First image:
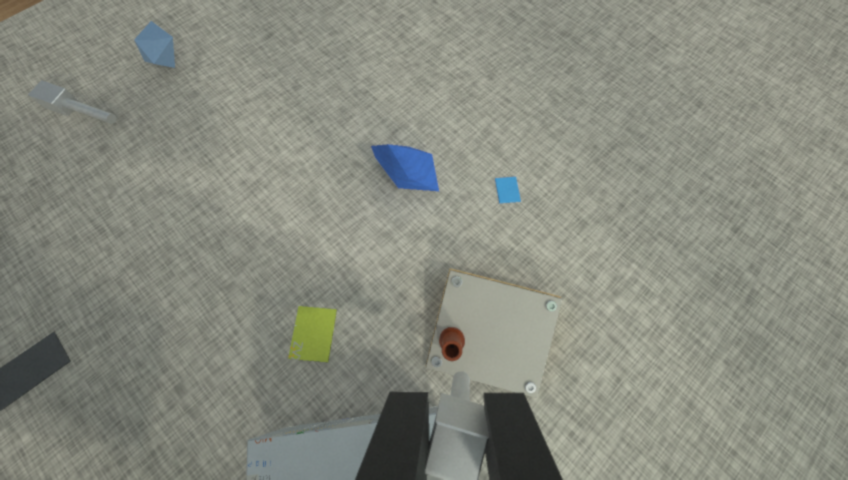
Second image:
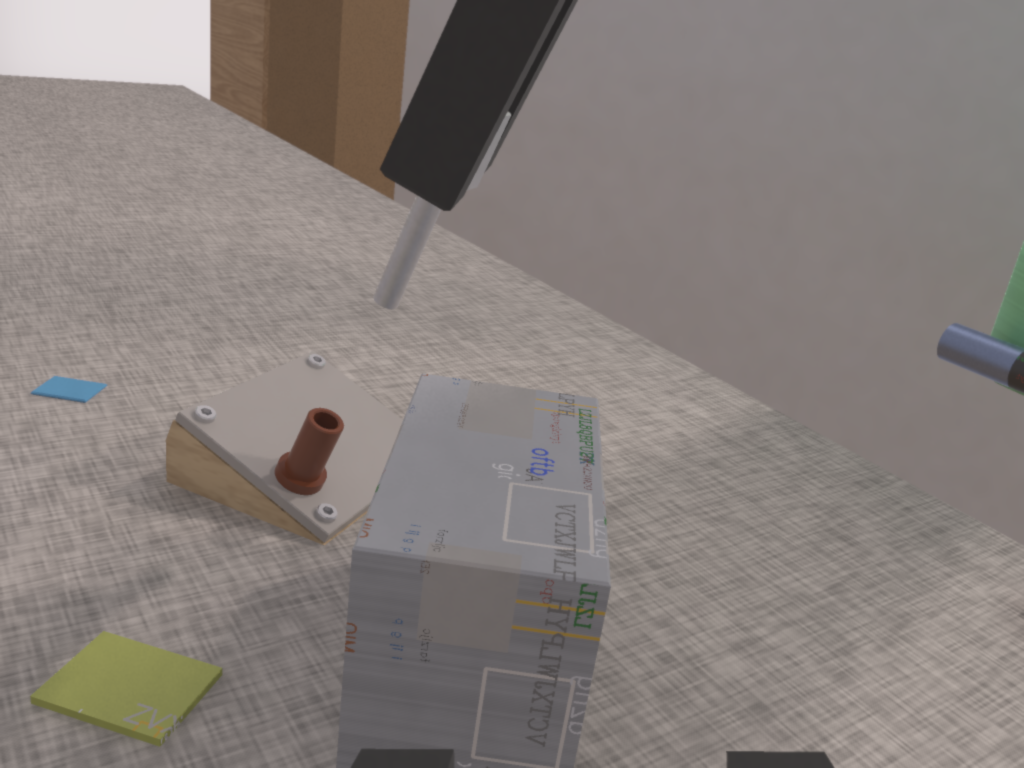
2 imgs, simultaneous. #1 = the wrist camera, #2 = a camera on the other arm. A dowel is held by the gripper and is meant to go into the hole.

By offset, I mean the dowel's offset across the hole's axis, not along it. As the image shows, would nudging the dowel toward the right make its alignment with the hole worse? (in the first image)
Yes
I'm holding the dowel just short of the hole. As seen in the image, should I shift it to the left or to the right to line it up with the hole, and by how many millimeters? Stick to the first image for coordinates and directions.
To the left, 4.0 mm
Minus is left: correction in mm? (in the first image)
-4.0 mm
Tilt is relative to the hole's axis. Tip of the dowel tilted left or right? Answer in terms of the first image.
Right
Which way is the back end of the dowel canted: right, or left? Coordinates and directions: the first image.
It's canted left.
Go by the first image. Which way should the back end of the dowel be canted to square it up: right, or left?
It should be canted right.
